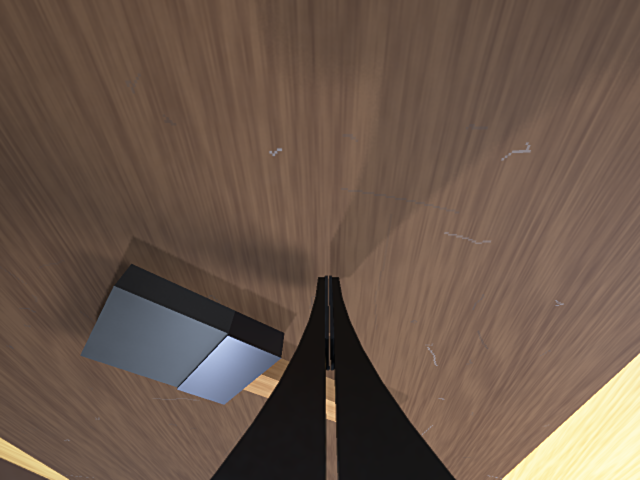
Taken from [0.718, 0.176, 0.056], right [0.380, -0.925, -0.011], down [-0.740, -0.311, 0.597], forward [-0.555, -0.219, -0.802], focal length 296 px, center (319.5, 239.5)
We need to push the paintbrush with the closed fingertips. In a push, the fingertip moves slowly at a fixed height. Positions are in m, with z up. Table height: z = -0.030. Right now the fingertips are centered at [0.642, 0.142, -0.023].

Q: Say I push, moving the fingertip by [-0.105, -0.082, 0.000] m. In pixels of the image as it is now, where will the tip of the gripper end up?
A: [382, 432]

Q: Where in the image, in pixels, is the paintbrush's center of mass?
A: [242, 366]

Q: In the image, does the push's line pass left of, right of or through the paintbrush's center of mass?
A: Right of it

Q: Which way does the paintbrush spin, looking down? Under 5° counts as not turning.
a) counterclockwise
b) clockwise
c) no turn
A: b

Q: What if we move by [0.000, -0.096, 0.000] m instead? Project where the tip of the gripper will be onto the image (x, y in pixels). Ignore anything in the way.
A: [524, 349]

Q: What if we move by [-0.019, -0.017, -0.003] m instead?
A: [346, 325]

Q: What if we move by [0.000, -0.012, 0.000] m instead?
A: [355, 299]

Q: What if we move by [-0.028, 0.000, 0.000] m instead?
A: [303, 332]

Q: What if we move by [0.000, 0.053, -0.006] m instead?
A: [192, 238]
